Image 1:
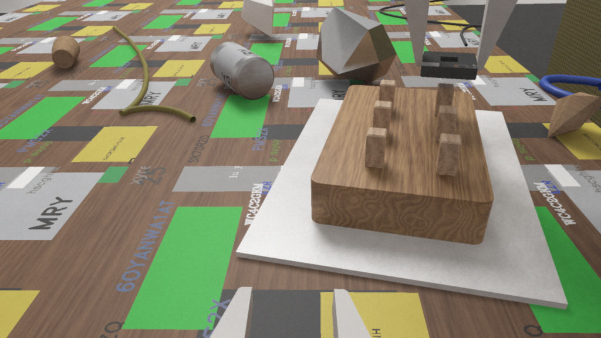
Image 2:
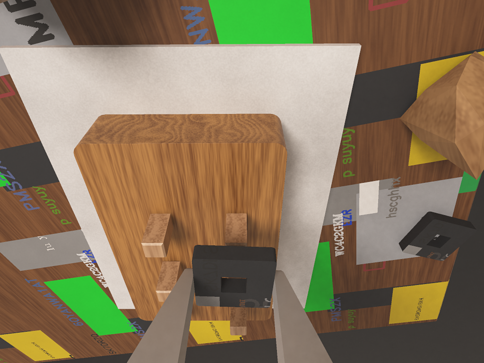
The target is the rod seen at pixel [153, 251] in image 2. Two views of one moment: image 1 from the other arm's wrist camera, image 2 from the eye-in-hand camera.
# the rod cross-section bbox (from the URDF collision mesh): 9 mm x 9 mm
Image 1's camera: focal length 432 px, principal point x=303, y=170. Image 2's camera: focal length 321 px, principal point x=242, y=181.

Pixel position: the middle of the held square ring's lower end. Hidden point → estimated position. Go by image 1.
x=447, y=70

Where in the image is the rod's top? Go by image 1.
x=388, y=82

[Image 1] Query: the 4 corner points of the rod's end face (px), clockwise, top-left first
x=382, y=79, x=394, y=80, x=393, y=84, x=381, y=83

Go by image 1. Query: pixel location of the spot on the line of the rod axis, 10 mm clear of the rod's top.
x=389, y=66

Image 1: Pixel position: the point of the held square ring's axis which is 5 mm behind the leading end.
x=448, y=61

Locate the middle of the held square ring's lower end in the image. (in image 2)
x=234, y=270

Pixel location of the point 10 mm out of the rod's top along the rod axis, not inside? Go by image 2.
x=148, y=271

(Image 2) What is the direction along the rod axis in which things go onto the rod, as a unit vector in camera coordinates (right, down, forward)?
[0.00, -0.62, 0.78]

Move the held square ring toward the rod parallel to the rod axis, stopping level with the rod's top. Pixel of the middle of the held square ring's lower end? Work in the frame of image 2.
x=234, y=251

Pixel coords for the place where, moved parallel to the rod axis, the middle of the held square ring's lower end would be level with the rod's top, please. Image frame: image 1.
x=445, y=85

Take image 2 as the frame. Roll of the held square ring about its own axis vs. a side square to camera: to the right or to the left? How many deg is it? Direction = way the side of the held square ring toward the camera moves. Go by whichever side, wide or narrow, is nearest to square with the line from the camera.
0 degrees

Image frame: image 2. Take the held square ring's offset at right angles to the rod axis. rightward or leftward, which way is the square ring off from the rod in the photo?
rightward

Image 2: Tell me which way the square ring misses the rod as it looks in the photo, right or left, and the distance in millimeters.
Right, 33.0 millimeters

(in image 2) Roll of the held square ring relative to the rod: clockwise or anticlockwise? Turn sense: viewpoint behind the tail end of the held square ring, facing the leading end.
clockwise

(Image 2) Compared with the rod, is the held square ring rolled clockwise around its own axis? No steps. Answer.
yes
